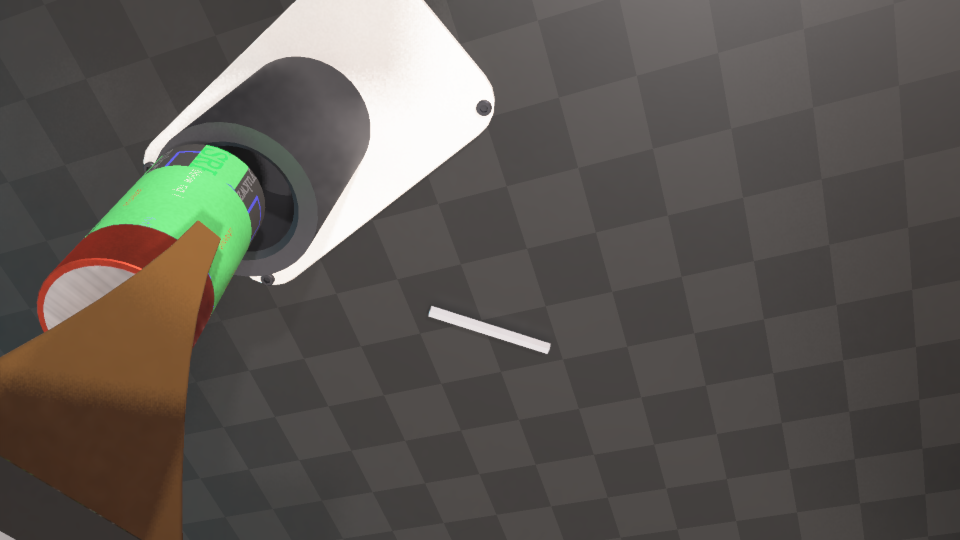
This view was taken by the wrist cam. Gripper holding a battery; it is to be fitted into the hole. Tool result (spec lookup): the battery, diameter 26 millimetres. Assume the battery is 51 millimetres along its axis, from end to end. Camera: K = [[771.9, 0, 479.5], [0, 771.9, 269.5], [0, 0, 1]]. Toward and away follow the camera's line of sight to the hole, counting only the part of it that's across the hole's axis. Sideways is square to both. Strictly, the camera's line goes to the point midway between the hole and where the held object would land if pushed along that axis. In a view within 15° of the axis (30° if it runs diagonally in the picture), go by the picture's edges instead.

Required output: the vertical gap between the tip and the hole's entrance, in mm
5.3 mm

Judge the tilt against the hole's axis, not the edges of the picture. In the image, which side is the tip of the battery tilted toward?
Left

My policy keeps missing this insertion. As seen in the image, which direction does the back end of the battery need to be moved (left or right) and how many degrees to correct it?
Left, 4 degrees

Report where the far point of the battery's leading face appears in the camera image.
(175, 233)

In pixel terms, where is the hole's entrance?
(234, 203)

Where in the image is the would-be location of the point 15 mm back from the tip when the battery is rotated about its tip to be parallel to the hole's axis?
(178, 227)

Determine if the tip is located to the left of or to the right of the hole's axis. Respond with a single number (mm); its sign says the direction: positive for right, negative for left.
-5.2

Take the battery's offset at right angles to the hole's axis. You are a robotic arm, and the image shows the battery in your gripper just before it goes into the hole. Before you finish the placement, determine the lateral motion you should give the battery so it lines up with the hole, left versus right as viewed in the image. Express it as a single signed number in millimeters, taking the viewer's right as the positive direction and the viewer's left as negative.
+5.2 mm

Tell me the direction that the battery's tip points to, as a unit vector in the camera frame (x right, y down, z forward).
[0.01, -0.51, 0.86]

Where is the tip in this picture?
(207, 197)

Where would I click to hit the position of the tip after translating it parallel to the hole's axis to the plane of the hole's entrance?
(216, 188)

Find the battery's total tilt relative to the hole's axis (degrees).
5°

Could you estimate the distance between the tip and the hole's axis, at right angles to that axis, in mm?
5.2 mm
